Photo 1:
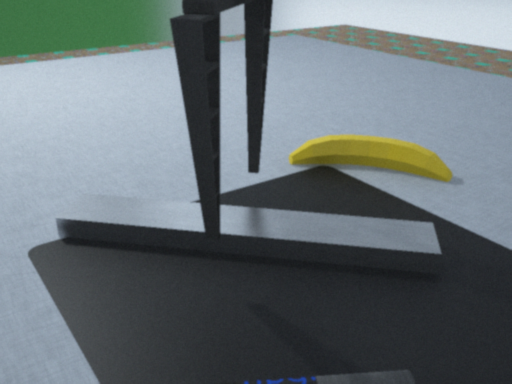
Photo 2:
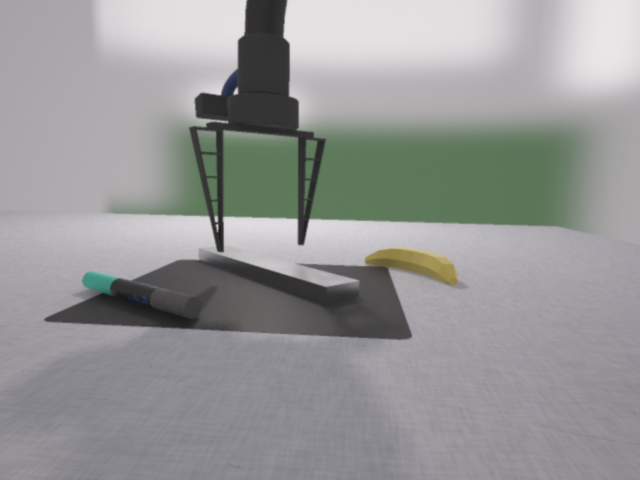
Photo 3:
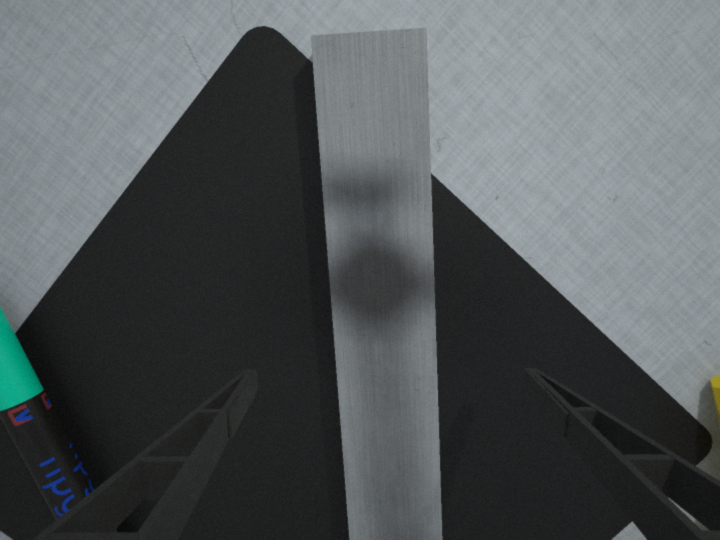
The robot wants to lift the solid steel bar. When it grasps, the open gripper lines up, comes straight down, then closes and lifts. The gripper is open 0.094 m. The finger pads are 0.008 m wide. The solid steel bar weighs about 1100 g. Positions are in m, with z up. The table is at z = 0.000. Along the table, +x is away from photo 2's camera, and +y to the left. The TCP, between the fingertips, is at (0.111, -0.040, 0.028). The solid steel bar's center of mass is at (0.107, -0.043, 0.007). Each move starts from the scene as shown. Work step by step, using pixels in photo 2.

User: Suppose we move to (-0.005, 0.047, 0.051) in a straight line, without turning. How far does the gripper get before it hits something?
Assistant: Path of the gripper's tip: (263, 248) to (137, 240)
Height above the table: 0.028 m to 0.051 m
Nothing is in the way.
Answer: All the way

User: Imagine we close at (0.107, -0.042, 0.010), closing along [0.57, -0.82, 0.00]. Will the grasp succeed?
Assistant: Open fingertips: (223, 269) and (301, 261)
Their height above the table: 0.010 m
Way in: clear.
The fingers overlap it by 0.004 m from their tips.
Width at the pads: 0.039 m
Once gripped, the pads press on it about 5° from head-on.
Weight: about 1100 g
Center of mass: (265, 268), 0.002 m horizontally from the middle of where it's gripped
The pads can hold that.
Answer: Yes.

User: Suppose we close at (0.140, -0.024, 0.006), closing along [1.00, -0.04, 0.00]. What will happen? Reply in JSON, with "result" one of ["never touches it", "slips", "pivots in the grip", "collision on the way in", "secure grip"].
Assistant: Open fingertips: (243, 271) and (259, 256)
Their height above the table: 0.006 m
Way in: clear.
The fingers overlap it by 0.008 m from their tips.
They meet a corner or a slope.
That's too steep for friction to hold.
Answer: {"result": "slips"}

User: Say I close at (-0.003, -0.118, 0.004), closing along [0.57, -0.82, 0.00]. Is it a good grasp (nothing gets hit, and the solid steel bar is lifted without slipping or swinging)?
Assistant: Open fingertips: (290, 308) and (381, 292)
Their height above the table: 0.004 m
Way in: clear.
Between the pads: nothing. They close 0.005 m to the side of it.
Answer: No

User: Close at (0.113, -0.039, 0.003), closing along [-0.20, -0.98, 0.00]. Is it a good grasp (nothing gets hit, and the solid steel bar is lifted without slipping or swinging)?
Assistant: Open fingertips: (222, 268) and (304, 273)
Their height above the table: 0.003 m
Way in: clear.
The fingers overlap it by 0.011 m from their tips.
They meet a corner or a slope.
That's too steep for friction to hold.
Answer: No.
